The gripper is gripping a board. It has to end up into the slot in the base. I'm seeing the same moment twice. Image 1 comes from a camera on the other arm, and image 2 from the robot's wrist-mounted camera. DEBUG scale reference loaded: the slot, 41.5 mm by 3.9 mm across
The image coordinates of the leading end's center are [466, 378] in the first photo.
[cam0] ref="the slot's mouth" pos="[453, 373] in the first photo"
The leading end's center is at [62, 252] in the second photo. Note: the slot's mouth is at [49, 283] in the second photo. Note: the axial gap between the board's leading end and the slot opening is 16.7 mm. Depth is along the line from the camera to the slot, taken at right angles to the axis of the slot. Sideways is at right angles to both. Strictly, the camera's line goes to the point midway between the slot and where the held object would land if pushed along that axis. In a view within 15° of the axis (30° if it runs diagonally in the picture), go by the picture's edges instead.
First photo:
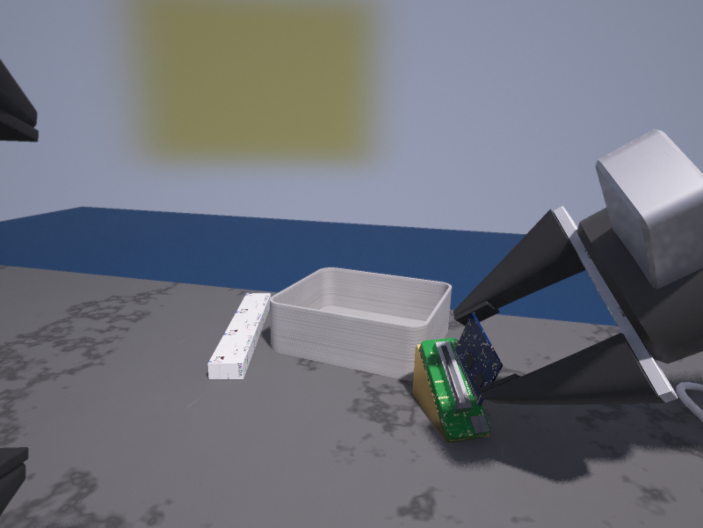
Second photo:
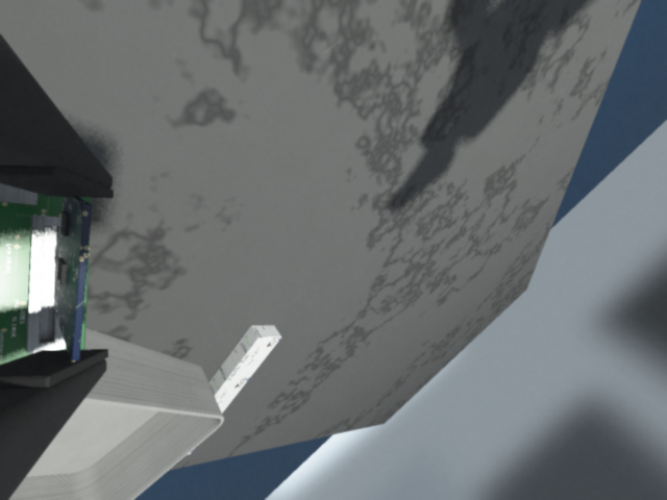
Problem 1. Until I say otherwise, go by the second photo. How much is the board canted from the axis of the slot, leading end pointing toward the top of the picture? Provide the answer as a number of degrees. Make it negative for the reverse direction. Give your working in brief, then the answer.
Leading end at [62, 252]
30 mm back along its center line: [76, 277]
If it were straight, that would be at [80, 256]
The difference has a component of 20.8 px toward the bottom of the picture
At about 3.88 px/mm, that's 20.8 / 3.88 = 5.4 mm
Its rear end leans asin(5.4 / 30) = 10° that way, so its leading end points toward the top of the picture
Answer: 10
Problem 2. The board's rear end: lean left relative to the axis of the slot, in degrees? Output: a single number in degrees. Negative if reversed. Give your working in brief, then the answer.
Leading end at [62, 252]
30 mm back along its center line: [76, 277]
If it were straight, that would be at [80, 256]
The difference has a component of 5.0 px left
At about 4.89 px/mm, that's 5.0 / 4.89 = 1.0 mm
Its rear end leans asin(1.0 / 30) = 2° that way, so its leading end points right
Answer: 2
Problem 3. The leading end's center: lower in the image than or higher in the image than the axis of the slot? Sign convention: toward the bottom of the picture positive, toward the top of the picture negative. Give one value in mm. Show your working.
Leading end at [62, 252], slot at [49, 283]
Gap along the axis ≈ 16.7 mm
Pushed straight in, it lands at [54, 251]
Its miss has a component of 32.3 px toward the top of the picture
Scale that way ≈ 2.8 px/mm
Offset = 32.3 / 2.8 = 11.5 mm
Answer: -11.5
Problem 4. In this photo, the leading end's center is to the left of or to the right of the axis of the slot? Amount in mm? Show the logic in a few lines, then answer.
Leading end at [62, 252], slot at [49, 283]
Gap along the axis ≈ 16.7 mm
Pushed straight in, it lands at [54, 251]
Its miss has a component of 6.4 px right
Scale that way ≈ 3.7 px/mm
Offset = 6.4 / 3.7 = 1.7 mm
Answer: 1.7 mm right
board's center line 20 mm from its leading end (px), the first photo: [476, 358]
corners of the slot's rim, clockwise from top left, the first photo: [441, 345], [446, 345], [466, 403], [460, 403]
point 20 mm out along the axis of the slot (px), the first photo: [463, 358]
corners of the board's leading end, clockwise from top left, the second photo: [63, 191], [69, 192], [61, 310], [54, 310]
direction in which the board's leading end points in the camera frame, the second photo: [-0.69, -0.21, 0.69]
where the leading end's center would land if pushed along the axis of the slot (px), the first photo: [457, 390]
